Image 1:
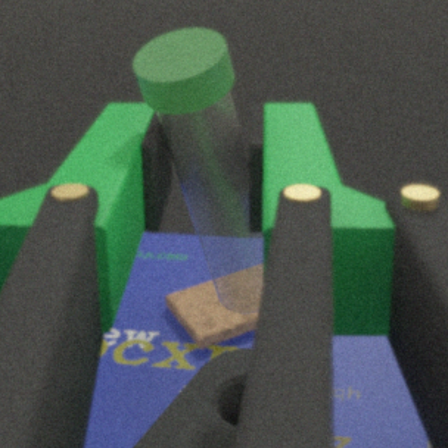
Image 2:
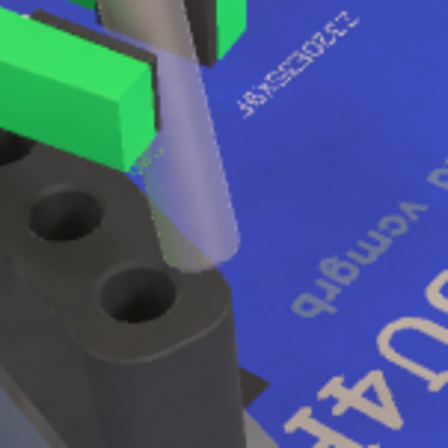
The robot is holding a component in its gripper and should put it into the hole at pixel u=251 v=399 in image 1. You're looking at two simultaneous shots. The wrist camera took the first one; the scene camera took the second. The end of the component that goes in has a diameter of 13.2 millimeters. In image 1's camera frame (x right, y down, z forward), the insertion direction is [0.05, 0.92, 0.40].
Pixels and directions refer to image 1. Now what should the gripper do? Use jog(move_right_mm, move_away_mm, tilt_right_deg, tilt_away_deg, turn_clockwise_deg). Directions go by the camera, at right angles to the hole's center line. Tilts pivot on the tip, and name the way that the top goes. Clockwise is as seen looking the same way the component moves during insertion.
jog(-1.0, -15.0, 9, 14, 0)
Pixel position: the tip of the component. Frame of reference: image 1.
[249, 291]
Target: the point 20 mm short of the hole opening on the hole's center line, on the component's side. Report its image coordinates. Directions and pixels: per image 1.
[246, 317]
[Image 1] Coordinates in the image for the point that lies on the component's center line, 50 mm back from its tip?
[193, 102]
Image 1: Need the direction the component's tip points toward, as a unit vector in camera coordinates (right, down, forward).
[0.20, 0.77, 0.60]
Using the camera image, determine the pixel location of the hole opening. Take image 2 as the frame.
[137, 290]
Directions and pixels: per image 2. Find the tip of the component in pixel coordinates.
[202, 253]
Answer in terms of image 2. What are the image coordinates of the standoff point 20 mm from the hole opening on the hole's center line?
[125, 207]
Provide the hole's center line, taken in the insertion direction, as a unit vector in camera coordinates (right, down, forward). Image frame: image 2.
[0.07, 0.67, 0.74]
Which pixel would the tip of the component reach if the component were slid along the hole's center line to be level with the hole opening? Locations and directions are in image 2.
[209, 318]
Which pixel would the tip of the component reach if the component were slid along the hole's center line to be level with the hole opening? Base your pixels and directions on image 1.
[252, 351]
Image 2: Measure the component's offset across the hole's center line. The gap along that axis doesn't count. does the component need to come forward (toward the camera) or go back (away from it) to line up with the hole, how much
back, 9.1 mm
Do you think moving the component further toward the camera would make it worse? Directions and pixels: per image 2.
Yes
